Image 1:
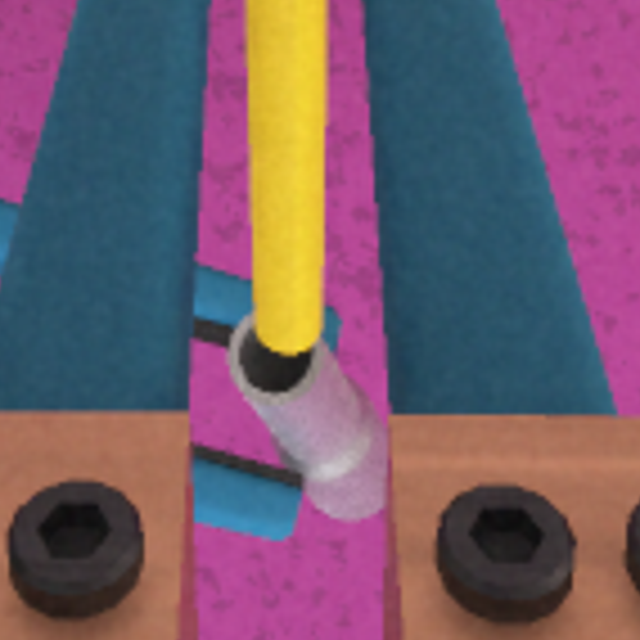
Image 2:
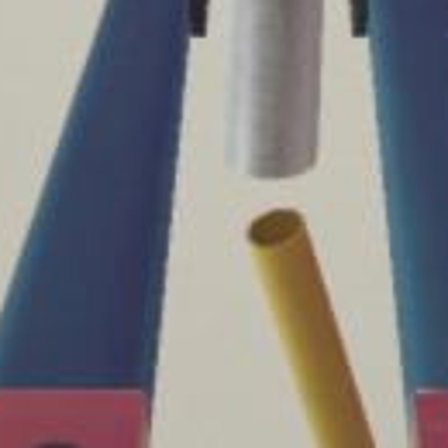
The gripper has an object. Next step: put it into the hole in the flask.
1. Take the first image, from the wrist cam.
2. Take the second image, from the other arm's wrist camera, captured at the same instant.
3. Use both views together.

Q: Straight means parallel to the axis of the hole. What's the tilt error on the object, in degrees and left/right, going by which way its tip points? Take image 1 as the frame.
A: 10° left

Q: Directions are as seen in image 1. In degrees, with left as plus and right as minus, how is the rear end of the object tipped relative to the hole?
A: -10°

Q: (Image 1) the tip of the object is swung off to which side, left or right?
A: left

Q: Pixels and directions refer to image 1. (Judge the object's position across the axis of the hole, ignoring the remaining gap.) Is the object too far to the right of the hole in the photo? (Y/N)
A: Y

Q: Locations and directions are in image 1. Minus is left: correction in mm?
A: -4.1 mm

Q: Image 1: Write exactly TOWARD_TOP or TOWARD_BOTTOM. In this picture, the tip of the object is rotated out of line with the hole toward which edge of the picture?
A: TOWARD_BOTTOM

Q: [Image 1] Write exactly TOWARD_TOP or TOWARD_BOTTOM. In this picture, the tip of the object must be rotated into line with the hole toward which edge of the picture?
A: TOWARD_TOP

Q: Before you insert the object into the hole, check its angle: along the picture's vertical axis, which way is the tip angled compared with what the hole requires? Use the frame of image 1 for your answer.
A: Down
